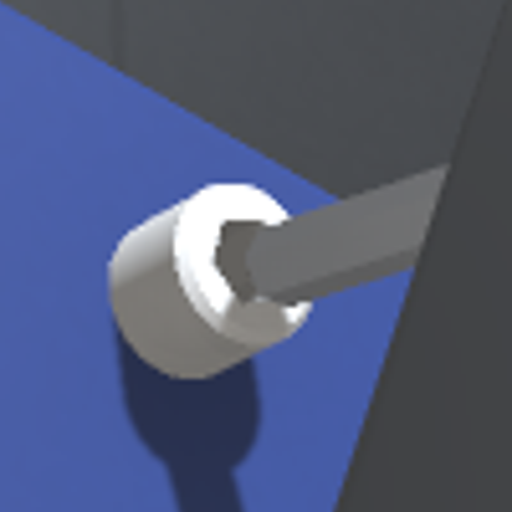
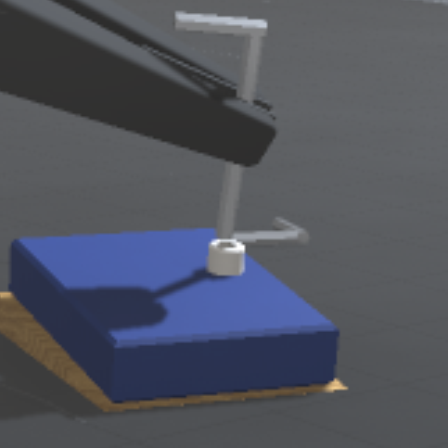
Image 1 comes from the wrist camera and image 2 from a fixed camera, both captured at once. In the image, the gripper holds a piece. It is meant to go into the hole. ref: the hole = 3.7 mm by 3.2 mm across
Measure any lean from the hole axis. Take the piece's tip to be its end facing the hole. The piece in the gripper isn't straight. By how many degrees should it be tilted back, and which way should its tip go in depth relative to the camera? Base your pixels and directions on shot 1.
6.1°, tip away from the camera

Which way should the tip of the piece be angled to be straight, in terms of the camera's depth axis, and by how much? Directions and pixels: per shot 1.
Away from the camera, 6.1°

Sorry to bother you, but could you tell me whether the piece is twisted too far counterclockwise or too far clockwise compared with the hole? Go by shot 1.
Clockwise

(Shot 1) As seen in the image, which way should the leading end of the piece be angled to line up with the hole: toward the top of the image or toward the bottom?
bottom

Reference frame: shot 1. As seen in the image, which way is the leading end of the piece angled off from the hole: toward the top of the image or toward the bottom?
top

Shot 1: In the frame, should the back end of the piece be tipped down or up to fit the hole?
up

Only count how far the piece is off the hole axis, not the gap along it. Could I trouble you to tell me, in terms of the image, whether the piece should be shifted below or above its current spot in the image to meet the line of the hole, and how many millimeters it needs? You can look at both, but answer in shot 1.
Above, 0.6 mm
